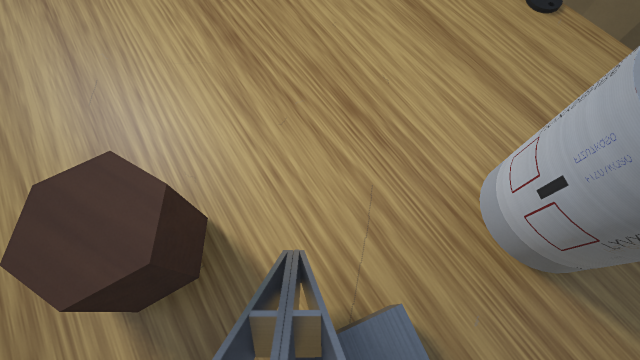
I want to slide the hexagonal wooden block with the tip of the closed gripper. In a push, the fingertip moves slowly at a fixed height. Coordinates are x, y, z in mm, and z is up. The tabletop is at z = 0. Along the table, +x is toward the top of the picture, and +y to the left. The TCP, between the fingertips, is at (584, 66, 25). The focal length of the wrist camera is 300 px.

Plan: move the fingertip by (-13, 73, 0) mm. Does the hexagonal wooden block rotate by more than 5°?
Yes
